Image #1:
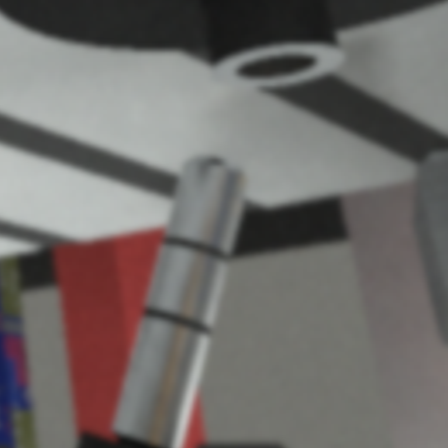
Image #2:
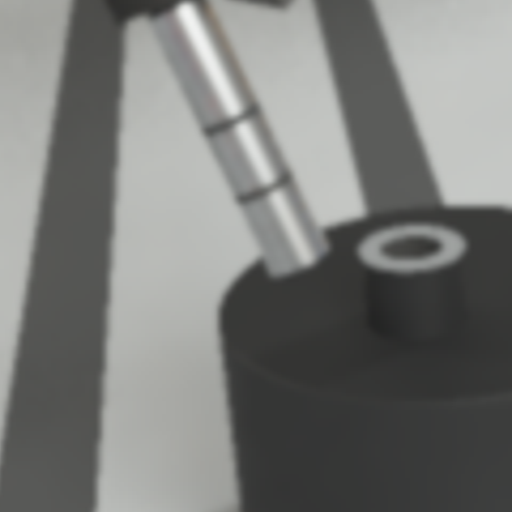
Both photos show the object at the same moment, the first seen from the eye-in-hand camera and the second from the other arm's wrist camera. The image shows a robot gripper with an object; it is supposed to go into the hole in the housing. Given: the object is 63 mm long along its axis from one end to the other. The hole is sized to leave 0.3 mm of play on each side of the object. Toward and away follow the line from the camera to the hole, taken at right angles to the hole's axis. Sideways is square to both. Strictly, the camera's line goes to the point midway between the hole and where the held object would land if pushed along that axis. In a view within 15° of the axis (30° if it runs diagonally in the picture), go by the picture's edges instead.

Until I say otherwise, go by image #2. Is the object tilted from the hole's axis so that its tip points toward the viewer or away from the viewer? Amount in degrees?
toward, 9 degrees

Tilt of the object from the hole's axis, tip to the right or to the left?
right

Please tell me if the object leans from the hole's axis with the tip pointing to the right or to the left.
right

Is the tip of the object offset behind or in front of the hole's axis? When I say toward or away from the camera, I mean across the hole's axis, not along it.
in front

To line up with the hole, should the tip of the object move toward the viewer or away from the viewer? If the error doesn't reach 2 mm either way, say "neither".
away

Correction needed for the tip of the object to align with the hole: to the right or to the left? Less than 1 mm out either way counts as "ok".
right
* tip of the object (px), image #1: (217, 163)
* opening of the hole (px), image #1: (275, 66)
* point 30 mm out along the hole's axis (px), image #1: (343, 407)
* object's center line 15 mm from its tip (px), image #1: (181, 303)
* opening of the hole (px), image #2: (411, 248)
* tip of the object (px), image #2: (303, 268)
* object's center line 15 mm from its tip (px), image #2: (239, 135)
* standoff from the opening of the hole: 4.4 mm
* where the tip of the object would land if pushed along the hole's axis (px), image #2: (307, 307)
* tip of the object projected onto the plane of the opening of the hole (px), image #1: (210, 122)

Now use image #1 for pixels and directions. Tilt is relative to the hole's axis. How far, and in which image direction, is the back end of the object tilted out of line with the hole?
22° to the left

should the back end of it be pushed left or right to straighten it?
right
